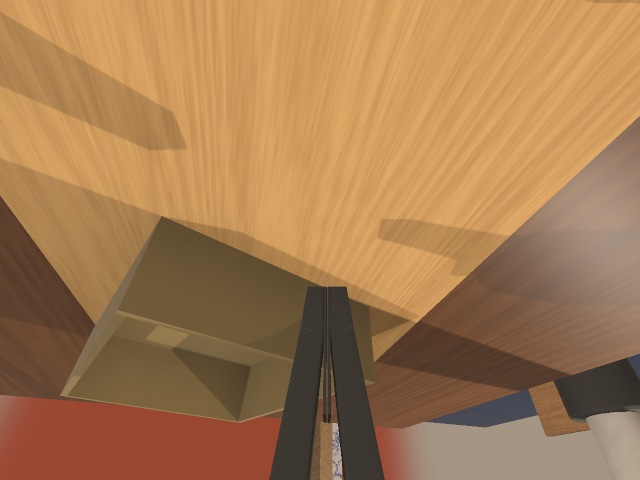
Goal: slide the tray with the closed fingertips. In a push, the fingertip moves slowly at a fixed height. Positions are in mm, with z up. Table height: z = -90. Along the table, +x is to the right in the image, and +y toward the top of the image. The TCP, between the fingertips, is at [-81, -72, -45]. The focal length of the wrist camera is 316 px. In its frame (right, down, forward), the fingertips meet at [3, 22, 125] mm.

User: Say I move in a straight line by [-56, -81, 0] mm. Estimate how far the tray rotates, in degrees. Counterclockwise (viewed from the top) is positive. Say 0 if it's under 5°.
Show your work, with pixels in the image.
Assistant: The push goes from [327, 296] to [230, 363].
In the image, it goes mostly left.
The center of mass is at [215, 340]. Projected to the push's height, it's at [206, 379].
The push's line passes through the center of mass.
Pushing left, through the center of mass, slides it with almost no turn.
Answer: 0
